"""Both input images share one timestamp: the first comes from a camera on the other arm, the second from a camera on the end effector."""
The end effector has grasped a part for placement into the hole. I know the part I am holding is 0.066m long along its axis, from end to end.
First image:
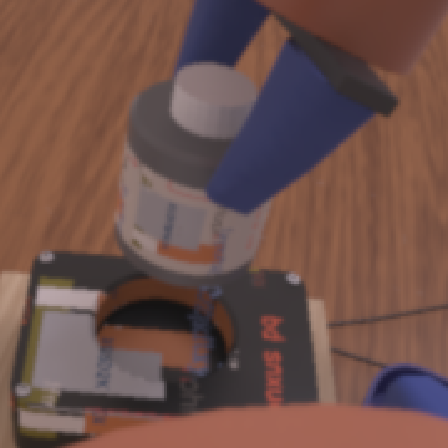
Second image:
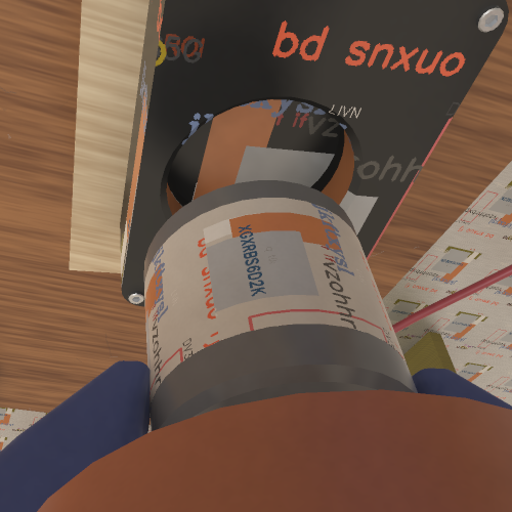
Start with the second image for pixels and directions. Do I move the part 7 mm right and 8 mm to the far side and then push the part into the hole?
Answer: No. Tilt the part's back end 3 deg to the far side, pivoting on its leading end. Then make that move, and guide it straight in.

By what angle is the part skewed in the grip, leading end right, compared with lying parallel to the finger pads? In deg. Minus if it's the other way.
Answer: -6

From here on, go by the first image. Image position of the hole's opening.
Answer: (164, 323)

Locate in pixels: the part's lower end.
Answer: (185, 240)

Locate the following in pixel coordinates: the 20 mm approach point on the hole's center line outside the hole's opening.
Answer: (169, 287)

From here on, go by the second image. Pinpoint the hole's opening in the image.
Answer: (260, 189)

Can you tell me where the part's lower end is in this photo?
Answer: (247, 264)

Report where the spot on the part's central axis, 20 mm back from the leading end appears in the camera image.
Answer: (260, 323)

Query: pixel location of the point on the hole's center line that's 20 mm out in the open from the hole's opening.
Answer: (271, 237)

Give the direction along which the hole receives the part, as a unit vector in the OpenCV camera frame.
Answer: [-0.04, -0.81, 0.59]

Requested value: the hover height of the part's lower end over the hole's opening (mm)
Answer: 35

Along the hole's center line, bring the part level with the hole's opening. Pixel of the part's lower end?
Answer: (230, 175)

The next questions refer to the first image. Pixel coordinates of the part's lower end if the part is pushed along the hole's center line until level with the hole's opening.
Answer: (175, 306)

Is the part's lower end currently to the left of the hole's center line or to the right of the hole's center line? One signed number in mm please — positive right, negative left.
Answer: 3

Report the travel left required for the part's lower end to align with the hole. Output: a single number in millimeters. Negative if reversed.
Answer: 3
